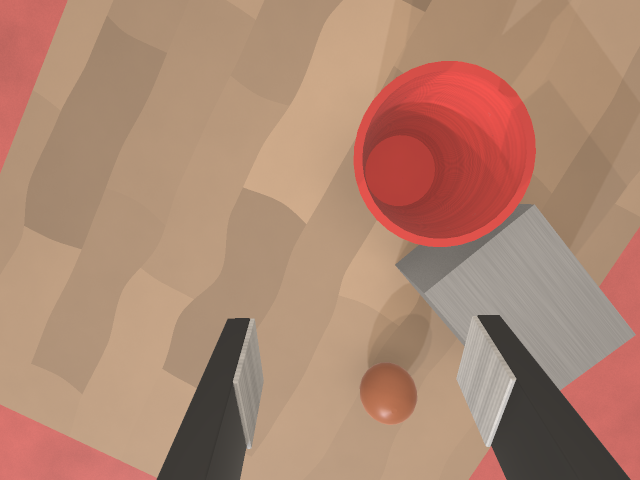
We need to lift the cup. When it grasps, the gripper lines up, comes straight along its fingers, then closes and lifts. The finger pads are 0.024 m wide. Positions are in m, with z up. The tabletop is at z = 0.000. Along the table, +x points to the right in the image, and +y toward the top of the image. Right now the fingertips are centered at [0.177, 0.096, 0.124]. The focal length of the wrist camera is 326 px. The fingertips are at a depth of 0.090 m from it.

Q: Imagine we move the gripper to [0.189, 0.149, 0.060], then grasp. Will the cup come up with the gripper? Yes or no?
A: Yes

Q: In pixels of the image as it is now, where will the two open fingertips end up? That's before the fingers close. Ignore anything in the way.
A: [311, 171] and [436, 169]

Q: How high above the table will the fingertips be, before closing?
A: 0.060 m

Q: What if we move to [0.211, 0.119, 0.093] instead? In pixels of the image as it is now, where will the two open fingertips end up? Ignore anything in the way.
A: [368, 249] and [524, 247]

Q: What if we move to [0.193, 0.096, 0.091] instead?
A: [318, 308] and [467, 307]
